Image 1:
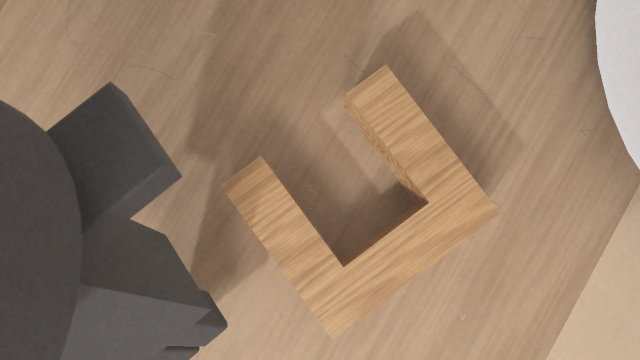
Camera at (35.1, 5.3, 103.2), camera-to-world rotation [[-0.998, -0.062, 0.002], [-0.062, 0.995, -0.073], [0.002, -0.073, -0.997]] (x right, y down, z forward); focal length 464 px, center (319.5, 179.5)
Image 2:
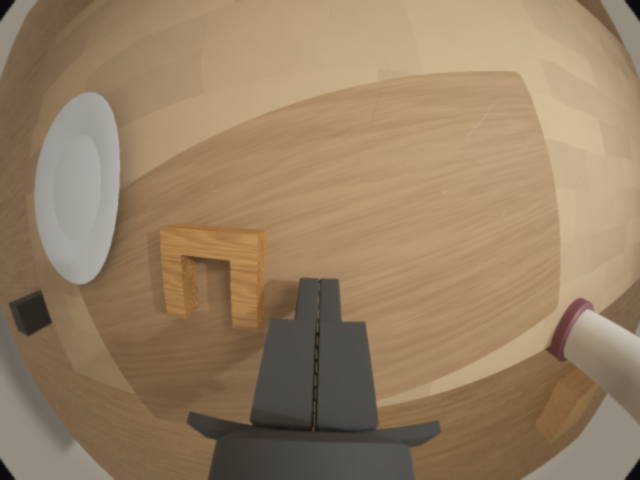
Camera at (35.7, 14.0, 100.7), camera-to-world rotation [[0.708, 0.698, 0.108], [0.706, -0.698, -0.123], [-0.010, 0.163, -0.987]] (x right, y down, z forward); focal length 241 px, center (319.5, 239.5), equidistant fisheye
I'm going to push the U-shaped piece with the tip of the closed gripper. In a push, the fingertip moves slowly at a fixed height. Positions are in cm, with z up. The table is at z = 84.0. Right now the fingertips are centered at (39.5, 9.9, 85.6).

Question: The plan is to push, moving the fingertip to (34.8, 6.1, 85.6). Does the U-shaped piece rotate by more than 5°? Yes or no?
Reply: No
